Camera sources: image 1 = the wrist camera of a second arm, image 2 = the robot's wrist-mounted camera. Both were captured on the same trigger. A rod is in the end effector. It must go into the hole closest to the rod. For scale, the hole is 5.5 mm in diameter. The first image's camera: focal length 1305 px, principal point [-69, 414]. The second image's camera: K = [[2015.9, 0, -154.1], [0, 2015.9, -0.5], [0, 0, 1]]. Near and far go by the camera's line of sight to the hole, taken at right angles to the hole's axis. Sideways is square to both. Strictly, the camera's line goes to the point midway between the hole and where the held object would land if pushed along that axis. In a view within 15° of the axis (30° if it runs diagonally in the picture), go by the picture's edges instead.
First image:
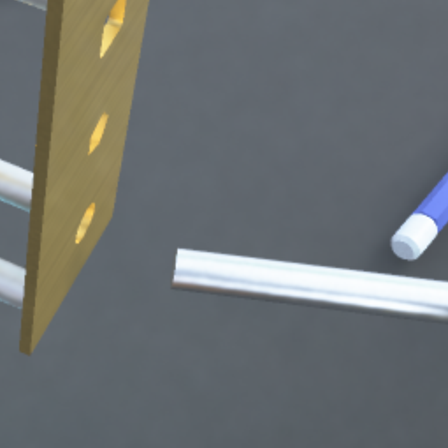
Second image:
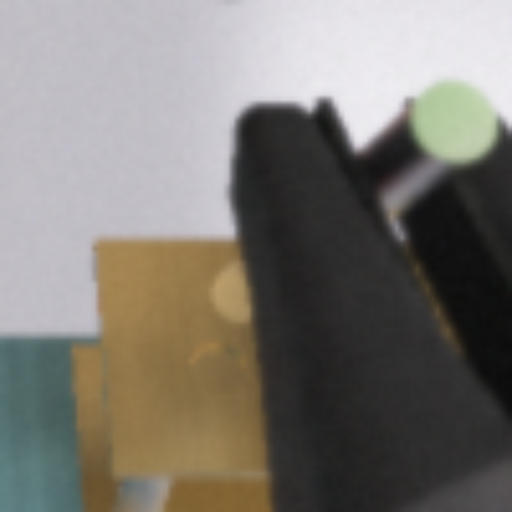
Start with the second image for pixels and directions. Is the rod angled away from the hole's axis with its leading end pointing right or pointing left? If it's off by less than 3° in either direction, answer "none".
left
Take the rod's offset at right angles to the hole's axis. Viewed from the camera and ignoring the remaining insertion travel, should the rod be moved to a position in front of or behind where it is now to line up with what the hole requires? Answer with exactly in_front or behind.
in_front
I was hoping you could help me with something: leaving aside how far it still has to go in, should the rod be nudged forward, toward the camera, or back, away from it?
forward
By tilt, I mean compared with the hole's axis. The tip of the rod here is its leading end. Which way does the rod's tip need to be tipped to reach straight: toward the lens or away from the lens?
Toward the lens, by 18°.
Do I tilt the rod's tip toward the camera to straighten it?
Yes.
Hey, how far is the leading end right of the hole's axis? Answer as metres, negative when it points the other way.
-0.0004
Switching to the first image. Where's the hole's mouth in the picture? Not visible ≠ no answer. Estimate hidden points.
[85, 223]
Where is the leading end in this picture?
[173, 268]
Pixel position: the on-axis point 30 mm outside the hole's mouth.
[308, 316]
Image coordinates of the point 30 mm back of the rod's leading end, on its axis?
[419, 299]
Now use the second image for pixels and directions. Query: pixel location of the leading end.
[239, 295]
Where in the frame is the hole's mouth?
[219, 367]
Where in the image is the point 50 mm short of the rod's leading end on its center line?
[371, 187]
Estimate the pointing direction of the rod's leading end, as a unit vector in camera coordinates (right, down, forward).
[0.00, 0.29, 0.96]
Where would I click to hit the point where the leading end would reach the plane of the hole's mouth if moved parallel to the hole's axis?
[219, 355]
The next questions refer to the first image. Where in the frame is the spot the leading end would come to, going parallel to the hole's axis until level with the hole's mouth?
[81, 229]
